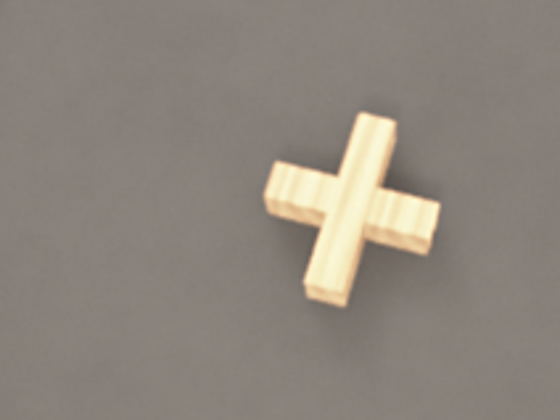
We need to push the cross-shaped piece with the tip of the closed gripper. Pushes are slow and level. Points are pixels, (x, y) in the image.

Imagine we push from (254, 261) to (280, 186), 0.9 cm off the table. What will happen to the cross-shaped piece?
It slides, and turns clockwise by about 20° (seen from above).
